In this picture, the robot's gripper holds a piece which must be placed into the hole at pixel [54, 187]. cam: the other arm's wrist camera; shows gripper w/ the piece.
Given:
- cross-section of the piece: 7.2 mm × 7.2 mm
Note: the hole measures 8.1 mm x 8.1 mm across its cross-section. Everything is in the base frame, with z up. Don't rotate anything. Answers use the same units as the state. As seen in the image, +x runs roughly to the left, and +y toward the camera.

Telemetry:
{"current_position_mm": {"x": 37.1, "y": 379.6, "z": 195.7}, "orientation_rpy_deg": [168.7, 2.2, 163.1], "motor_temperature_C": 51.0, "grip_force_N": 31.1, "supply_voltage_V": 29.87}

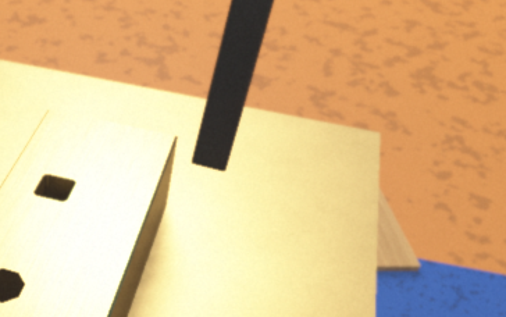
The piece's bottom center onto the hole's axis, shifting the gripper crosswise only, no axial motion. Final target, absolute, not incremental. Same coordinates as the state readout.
{"x": 69.5, "y": 369.9, "z": 195.7}
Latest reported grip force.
31.1 N
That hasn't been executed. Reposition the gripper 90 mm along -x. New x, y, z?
{"x": -52.9, "y": 379.6, "z": 195.7}
